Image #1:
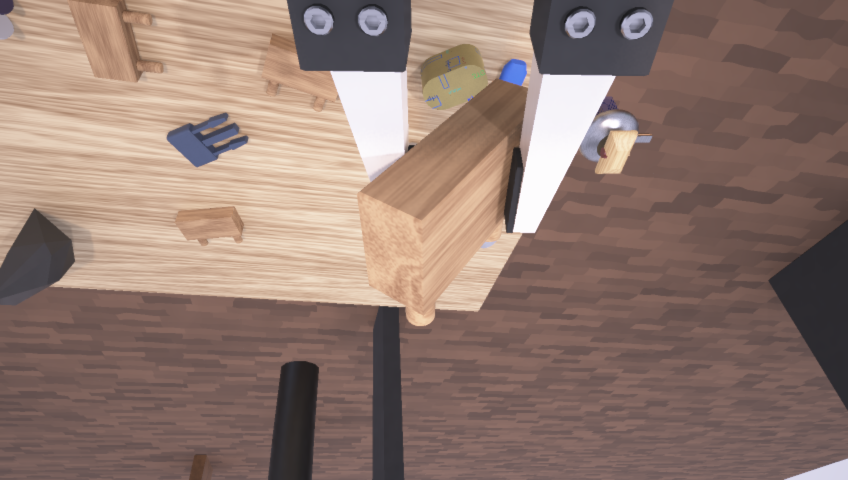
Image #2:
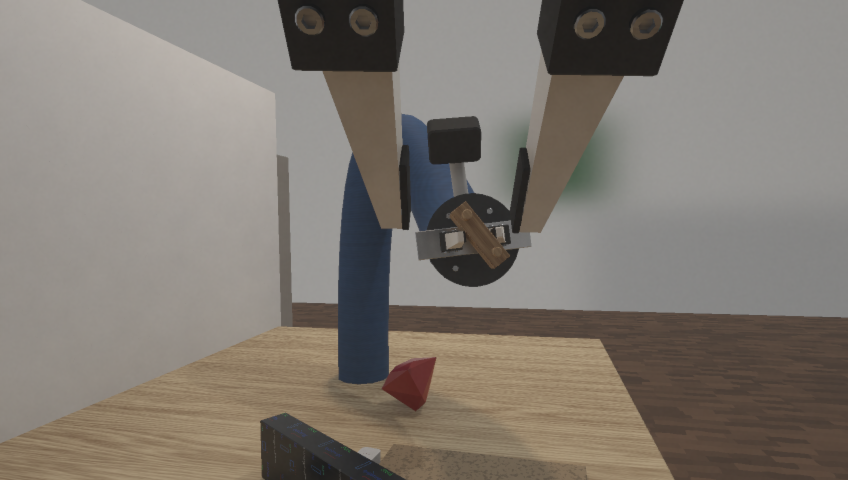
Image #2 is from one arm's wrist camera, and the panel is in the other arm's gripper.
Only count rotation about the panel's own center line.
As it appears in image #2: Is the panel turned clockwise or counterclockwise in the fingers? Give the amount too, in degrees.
counterclockwise, 32°

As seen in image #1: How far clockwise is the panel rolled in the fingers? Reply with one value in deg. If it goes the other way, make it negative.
+32

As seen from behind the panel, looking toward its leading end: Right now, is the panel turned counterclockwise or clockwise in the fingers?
clockwise

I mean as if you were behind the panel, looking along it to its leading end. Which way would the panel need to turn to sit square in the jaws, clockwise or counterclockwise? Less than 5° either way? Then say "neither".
counterclockwise
